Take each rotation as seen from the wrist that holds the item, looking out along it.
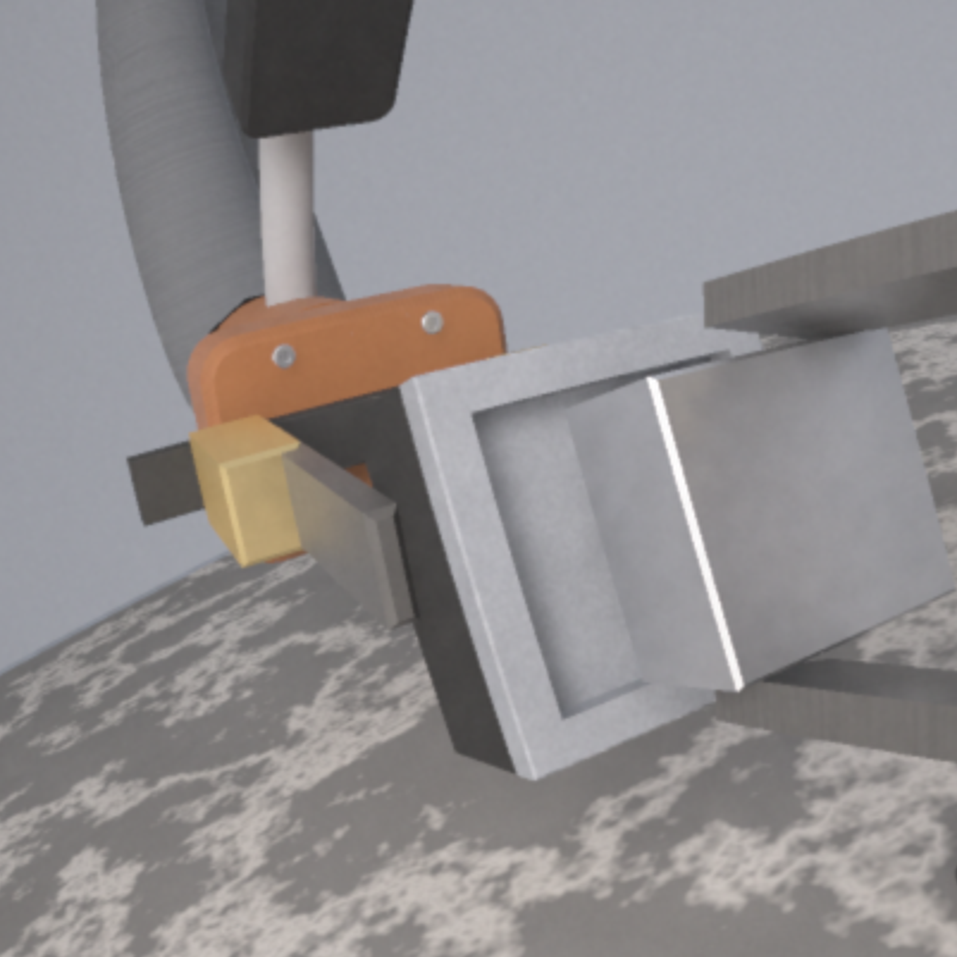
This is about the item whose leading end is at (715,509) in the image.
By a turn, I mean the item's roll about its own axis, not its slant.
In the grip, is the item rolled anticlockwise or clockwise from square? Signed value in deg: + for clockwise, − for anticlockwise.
-15
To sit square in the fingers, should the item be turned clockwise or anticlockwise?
Clockwise
